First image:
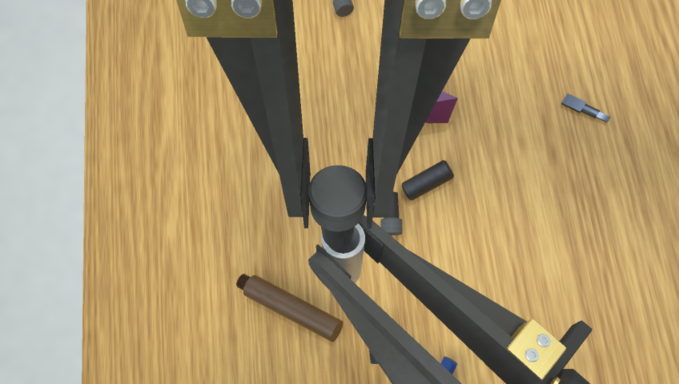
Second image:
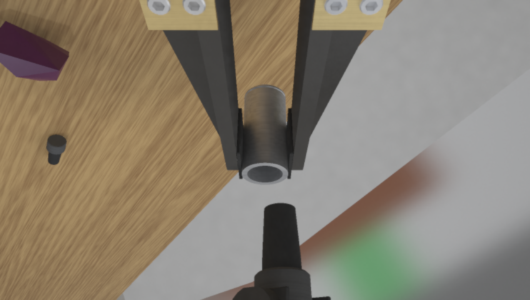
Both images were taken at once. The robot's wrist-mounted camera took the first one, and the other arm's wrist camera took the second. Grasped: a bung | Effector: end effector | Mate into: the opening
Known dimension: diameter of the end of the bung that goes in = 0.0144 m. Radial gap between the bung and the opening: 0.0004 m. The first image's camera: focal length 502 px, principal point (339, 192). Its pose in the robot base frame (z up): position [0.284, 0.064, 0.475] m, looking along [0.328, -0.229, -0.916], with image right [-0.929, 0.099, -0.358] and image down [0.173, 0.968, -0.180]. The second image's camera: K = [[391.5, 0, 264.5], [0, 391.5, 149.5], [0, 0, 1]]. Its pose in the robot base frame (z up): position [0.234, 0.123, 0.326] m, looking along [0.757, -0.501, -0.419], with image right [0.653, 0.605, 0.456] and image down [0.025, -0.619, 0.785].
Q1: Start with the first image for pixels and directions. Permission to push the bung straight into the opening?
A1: Not yet. Move the bung 2.4 mm right and 5.9 mm farther from the camera. Then slide it straight in.
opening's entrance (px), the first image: (343, 237)
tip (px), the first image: (337, 234)
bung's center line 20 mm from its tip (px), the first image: (337, 213)
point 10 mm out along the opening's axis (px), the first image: (343, 228)
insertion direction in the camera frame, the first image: [0.00, 0.48, 0.88]
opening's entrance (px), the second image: (265, 174)
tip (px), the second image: (279, 209)
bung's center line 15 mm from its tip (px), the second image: (281, 246)
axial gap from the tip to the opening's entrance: 17.0 mm
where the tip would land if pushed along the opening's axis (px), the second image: (278, 171)
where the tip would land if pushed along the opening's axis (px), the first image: (337, 249)
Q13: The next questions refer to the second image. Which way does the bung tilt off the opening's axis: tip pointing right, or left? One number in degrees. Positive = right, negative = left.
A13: -1
